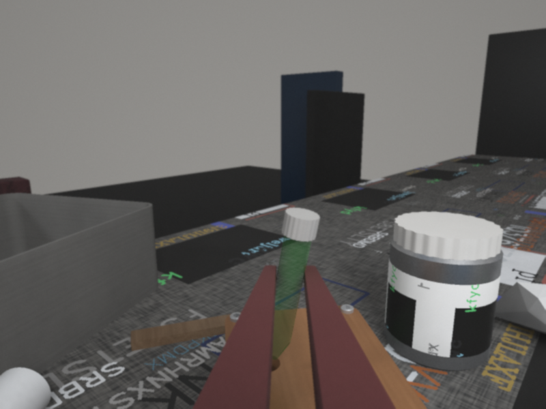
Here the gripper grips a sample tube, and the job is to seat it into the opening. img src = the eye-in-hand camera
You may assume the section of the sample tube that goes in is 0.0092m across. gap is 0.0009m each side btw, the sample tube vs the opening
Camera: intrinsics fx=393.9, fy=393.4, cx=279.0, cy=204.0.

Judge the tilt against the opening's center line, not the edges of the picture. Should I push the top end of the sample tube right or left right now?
Left
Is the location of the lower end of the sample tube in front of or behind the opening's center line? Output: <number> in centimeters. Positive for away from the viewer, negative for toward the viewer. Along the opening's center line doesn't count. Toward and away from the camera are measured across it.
-0.58
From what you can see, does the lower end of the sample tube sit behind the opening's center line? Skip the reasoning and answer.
No
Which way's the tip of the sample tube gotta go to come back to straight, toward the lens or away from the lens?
Toward
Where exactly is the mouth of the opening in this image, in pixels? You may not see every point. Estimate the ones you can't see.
(266, 363)
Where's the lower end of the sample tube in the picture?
(274, 357)
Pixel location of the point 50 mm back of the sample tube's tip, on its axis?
(298, 233)
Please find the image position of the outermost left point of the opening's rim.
(251, 363)
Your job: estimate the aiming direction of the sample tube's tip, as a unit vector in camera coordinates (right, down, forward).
[-0.17, 0.94, 0.30]
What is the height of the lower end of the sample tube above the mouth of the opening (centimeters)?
0.63 cm
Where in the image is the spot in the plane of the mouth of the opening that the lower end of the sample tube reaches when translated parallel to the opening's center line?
(274, 372)
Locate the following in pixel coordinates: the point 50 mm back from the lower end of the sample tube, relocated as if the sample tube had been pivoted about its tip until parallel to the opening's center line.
(273, 228)
